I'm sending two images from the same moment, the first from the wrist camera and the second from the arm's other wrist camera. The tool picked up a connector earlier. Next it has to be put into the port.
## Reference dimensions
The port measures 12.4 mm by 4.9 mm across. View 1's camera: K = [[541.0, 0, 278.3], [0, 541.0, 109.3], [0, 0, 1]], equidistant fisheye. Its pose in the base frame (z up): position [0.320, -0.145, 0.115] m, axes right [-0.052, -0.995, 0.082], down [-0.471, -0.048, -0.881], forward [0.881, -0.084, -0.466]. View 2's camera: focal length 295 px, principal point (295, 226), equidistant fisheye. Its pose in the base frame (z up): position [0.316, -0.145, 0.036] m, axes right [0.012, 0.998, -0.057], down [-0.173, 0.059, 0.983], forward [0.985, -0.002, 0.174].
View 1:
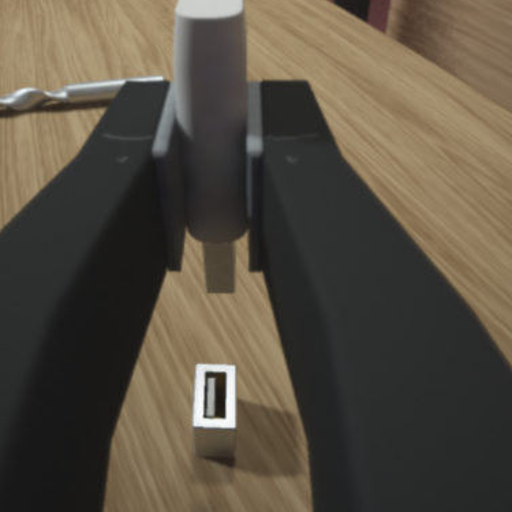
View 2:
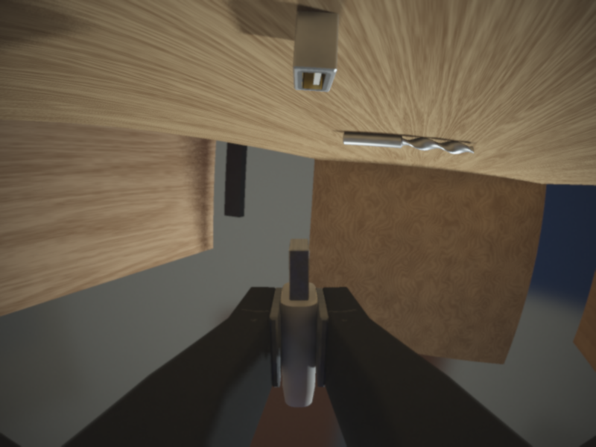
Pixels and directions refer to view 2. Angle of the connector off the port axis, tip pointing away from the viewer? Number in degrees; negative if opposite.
1
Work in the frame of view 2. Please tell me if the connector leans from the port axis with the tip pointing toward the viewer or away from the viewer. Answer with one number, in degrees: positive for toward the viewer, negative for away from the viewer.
-1
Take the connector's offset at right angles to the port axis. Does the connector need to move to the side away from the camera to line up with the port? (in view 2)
No
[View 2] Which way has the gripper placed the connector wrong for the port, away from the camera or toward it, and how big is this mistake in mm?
Away from the camera, 1.1 mm.
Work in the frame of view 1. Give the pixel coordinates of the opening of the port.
(215, 394)
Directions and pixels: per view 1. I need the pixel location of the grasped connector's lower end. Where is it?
(221, 266)
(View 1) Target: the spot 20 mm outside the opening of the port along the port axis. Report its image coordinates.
(215, 338)
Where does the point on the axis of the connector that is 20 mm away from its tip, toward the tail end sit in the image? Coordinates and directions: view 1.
(216, 166)
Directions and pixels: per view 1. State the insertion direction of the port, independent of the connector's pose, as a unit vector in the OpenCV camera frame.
[-0.08, 0.88, 0.47]
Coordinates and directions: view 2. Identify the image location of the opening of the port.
(313, 81)
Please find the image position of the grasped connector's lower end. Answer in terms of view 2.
(299, 243)
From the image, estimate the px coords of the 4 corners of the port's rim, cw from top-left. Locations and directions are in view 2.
(302, 71), (326, 73), (321, 89), (302, 88)
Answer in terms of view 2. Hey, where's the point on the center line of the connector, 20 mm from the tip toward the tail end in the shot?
(298, 320)
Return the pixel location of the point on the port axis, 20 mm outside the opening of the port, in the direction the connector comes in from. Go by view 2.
(308, 167)
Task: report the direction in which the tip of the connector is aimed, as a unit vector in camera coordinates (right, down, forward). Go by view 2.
[0.00, -0.99, -0.15]
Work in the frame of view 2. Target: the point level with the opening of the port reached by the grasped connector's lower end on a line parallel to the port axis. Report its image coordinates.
(308, 82)
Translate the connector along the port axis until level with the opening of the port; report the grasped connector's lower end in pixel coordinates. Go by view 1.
(220, 390)
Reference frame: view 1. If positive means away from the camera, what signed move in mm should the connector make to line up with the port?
-1.1 mm
